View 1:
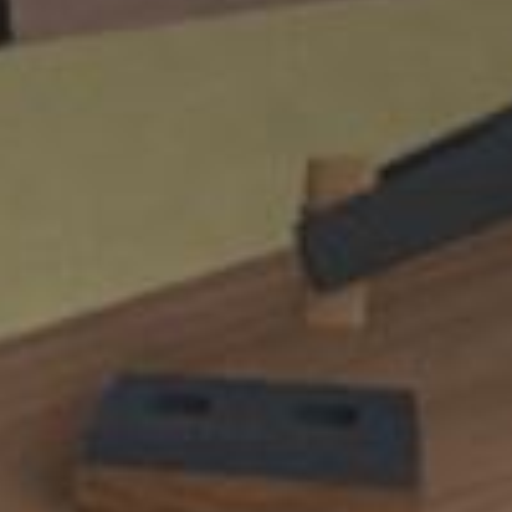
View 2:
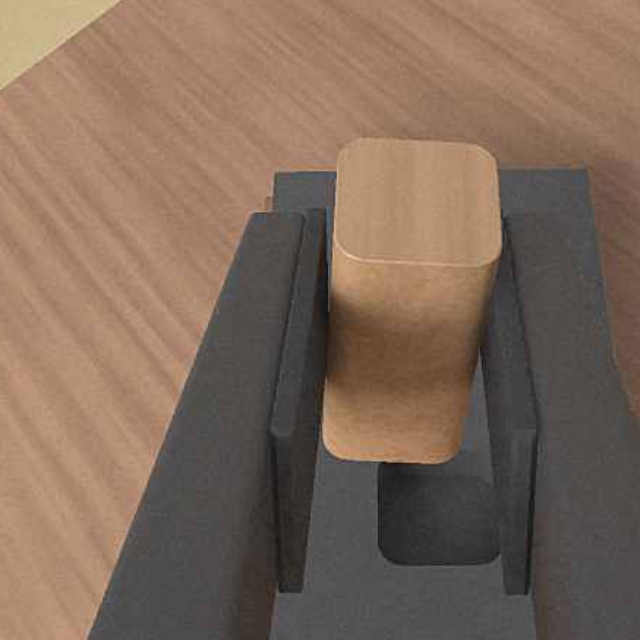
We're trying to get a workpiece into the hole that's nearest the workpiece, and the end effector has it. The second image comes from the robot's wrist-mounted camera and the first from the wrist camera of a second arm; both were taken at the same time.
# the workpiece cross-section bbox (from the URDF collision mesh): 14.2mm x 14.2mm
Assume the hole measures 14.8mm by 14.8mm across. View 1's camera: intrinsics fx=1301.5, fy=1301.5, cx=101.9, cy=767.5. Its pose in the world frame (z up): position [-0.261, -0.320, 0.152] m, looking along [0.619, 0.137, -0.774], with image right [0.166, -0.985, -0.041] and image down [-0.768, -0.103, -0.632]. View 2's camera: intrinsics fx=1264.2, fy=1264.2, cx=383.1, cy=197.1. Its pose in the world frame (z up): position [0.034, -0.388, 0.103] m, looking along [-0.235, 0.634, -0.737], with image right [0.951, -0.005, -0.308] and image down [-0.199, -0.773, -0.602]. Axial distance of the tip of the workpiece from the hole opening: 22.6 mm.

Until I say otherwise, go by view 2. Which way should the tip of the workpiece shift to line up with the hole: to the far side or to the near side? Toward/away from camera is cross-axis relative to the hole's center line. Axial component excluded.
Near side

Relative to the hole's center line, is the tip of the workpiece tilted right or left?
Left

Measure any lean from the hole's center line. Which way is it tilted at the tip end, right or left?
left

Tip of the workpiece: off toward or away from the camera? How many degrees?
Toward, 2.2°

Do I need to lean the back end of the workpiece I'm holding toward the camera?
Yes.
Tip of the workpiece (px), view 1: (330, 320)
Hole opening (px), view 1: (324, 413)
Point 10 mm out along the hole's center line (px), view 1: (329, 370)
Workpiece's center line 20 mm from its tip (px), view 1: (337, 221)
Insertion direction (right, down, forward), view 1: [-0.01, 0.83, 0.55]
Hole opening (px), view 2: (439, 505)
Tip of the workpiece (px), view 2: (391, 402)
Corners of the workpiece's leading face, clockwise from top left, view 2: (327, 343), (457, 350), (460, 465), (321, 459)
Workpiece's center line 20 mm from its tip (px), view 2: (406, 287)
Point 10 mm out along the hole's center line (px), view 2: (441, 466)
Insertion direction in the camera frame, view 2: [0.01, 0.63, 0.77]
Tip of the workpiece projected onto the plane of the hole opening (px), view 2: (392, 499)
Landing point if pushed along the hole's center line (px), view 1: (320, 421)

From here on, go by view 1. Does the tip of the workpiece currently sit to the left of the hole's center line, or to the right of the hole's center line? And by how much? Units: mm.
0.9 mm left

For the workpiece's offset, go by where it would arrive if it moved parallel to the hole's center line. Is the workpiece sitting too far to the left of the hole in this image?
Yes
